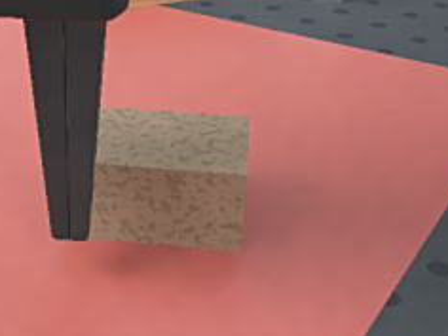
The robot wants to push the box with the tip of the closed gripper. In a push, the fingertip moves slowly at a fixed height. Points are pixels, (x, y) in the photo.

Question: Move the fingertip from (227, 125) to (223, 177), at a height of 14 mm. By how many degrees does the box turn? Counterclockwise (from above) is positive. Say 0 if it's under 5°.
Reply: -27
